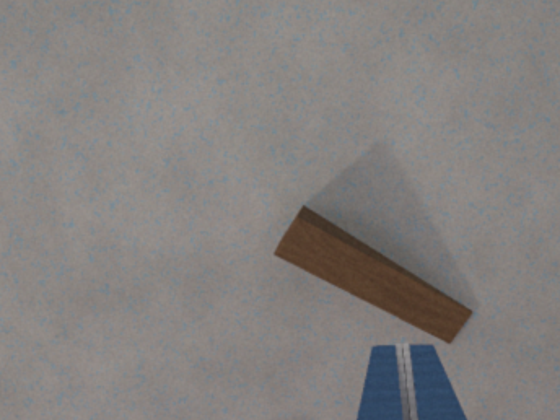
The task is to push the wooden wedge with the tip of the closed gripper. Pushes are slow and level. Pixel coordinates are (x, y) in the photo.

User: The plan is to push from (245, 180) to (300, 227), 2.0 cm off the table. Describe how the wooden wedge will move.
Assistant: It slides along with almost no turn.
